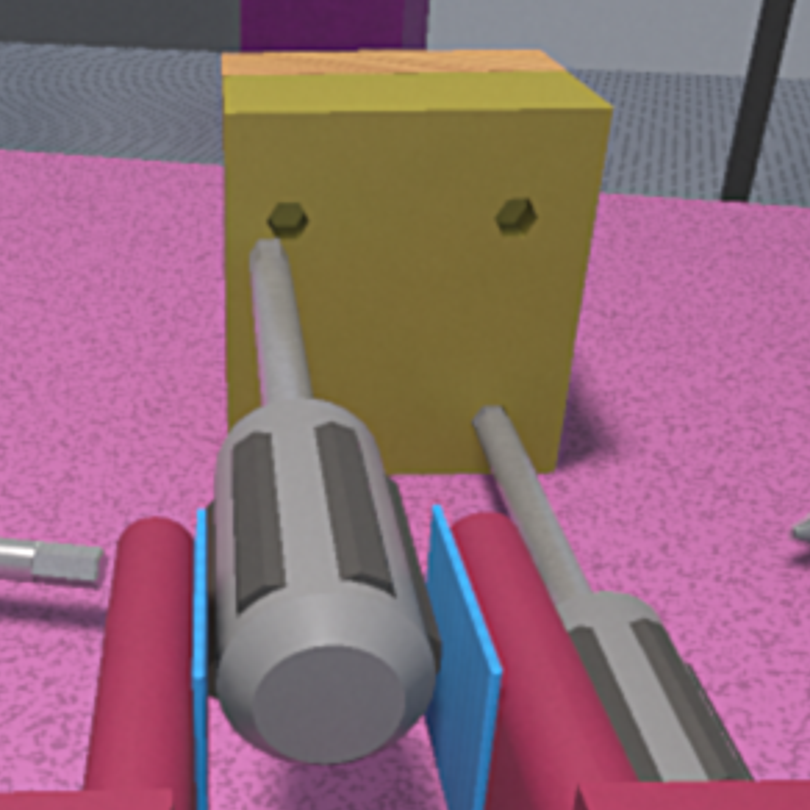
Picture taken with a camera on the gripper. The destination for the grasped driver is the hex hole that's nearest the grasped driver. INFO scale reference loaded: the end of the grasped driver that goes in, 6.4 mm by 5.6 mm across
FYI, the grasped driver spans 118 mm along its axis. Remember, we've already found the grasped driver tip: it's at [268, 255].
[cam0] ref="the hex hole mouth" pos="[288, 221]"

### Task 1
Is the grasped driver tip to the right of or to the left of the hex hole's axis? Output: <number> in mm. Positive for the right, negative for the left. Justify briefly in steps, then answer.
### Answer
Leading end at [268, 255], hex hole at [288, 221]
Gap along the axis ≈ 1.1 mm
Pushed straight in, it lands at [268, 253]
Its miss has a component of 24.8 px to the left
Scale that way ≈ 6.08 px/mm
Offset = 24.8 / 6.08 = 4.1 mm
Answer: -4.1

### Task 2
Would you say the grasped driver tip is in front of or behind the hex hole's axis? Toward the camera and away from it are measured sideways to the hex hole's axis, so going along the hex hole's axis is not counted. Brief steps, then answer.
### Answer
Leading end at [268, 255], hex hole at [288, 221]
Gap along the axis ≈ 1.1 mm
Pushed straight in, it lands at [268, 253]
Its miss has a component of 27.7 px away from the viewer
Scale that way ≈ 6.0 px/mm
Offset = 27.7 / 6.0 = 4.6 mm
Answer: behind

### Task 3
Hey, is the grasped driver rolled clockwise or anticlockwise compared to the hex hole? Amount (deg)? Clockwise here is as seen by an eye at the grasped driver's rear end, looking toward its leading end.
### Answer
0°

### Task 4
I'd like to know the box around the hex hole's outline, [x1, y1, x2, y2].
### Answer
[267, 202, 308, 240]

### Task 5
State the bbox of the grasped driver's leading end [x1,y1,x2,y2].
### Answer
[250, 238, 286, 272]

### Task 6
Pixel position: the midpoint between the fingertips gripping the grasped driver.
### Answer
[315, 602]

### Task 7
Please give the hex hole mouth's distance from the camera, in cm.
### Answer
20.5 cm

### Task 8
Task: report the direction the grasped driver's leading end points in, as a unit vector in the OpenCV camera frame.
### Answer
[-0.01, -0.56, 0.83]

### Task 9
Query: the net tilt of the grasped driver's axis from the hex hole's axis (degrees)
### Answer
0°
